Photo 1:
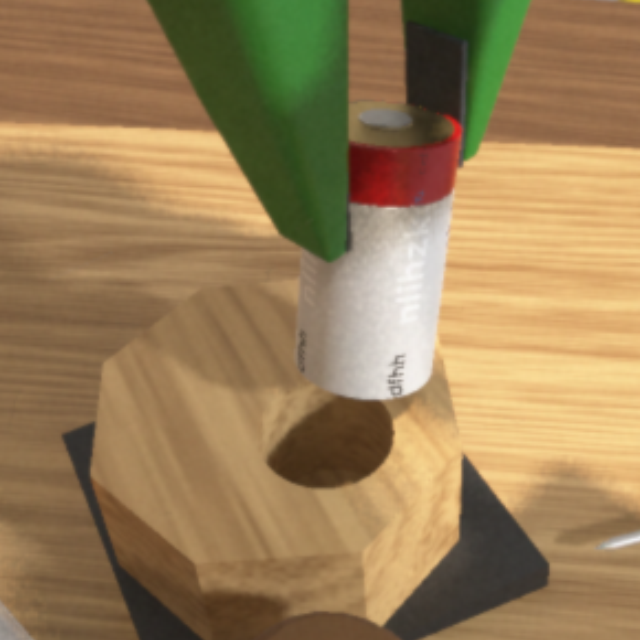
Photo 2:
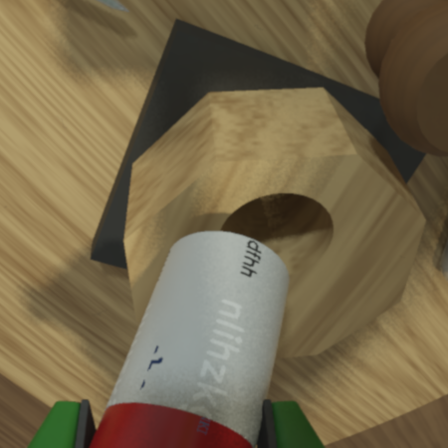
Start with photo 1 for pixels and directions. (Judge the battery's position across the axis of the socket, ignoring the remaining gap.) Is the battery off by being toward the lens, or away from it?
Away from the lens, 10.7 mm.
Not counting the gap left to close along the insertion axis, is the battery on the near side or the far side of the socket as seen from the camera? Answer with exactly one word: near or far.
far
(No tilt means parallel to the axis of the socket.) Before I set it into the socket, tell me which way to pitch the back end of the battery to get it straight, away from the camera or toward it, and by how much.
Toward the camera by 15°
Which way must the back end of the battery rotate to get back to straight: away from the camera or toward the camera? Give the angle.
Toward the camera, 15°
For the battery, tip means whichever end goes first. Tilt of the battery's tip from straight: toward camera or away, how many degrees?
Toward, 15°
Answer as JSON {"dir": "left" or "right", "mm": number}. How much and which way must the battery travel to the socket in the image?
{"dir": "left", "mm": 10.3}
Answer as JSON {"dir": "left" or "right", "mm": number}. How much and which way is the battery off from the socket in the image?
{"dir": "right", "mm": 10.3}
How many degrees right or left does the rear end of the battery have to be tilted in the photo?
8° left.
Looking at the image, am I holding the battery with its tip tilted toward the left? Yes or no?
Yes
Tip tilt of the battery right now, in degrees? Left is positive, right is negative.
+8°
